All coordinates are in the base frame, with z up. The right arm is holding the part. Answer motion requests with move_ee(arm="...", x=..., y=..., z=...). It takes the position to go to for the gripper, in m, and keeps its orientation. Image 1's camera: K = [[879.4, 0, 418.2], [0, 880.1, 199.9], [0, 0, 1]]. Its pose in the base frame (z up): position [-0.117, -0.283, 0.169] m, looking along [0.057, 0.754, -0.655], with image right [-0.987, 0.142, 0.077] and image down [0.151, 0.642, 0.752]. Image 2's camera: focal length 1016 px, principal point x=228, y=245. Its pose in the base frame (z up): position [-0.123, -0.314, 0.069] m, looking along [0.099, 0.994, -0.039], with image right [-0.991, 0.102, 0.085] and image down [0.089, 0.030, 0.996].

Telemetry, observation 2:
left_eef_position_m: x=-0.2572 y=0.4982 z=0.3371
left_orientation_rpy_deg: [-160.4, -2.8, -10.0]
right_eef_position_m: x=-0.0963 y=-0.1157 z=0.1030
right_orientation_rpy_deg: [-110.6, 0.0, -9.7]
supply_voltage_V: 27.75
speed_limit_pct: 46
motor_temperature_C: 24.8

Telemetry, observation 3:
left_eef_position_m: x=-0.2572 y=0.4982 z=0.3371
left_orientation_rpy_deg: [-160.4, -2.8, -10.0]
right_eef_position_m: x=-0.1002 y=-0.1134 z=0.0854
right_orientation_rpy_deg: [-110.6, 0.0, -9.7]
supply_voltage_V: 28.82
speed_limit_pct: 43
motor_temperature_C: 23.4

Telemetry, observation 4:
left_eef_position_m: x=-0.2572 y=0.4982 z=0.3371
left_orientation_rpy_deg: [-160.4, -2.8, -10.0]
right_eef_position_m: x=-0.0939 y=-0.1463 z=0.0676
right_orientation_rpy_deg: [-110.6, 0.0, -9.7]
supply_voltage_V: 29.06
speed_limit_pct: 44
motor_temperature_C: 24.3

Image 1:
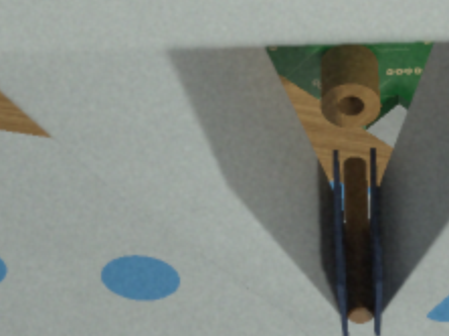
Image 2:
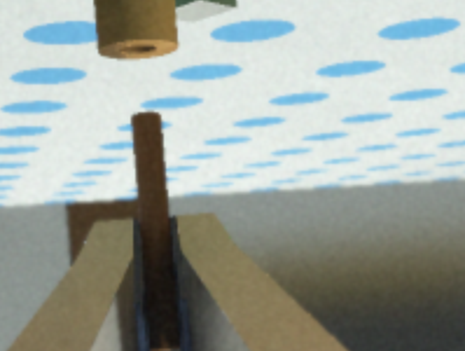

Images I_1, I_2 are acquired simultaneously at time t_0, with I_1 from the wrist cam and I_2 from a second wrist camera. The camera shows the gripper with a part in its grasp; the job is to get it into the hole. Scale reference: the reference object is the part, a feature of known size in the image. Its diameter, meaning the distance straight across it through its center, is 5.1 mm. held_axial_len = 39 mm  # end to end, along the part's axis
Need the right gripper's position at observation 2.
x=-0.0963 y=-0.1157 z=0.1030

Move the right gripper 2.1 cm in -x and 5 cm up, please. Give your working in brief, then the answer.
Now at x=-0.0939 y=-0.1463 z=0.0676
Move by x=-0.0210 y=0.0000 z=0.0500
x: -0.0939 - 0.0210 = -0.1149
y: -0.1463 + 0.0000 = -0.1463
z: 0.0676 + 0.0500 = 0.1176
Answer: move_ee(arm="right", x=-0.1149, y=-0.1463, z=0.1176)
